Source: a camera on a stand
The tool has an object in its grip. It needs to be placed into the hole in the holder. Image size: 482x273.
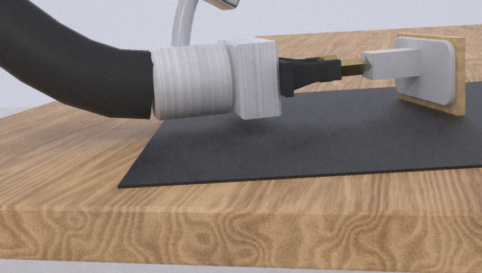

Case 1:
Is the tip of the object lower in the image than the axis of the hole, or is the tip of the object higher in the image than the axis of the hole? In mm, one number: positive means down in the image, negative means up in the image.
-0.4
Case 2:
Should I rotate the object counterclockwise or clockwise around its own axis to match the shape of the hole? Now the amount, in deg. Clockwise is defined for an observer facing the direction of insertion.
Hard to tell from this view: probably between 32 degrees clockwise and 5 degrees clockwise. I'd look again from closer, or from another side.
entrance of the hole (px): [367, 65]
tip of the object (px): [363, 65]
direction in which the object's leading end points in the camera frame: [0.98, -0.11, 0.19]
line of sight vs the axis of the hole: 68 degrees
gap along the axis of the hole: 1.3 mm
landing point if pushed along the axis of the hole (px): [365, 65]
